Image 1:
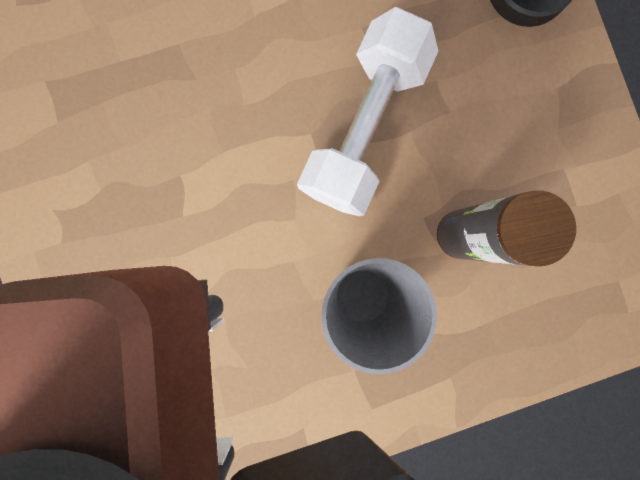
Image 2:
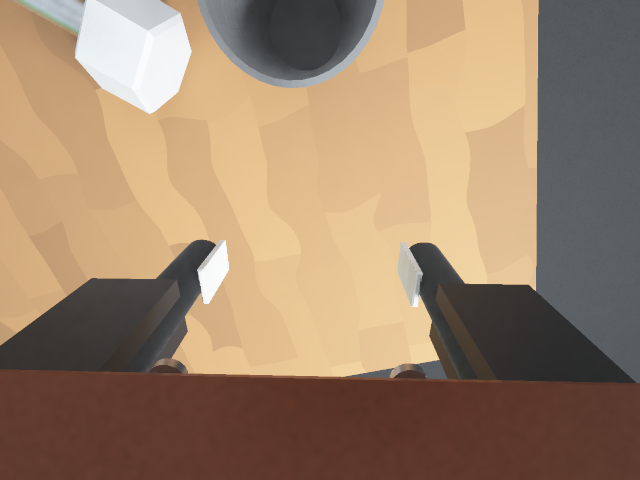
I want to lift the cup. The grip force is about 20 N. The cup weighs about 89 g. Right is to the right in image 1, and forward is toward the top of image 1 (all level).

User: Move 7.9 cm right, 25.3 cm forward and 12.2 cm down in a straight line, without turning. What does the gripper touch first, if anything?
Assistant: Nothing
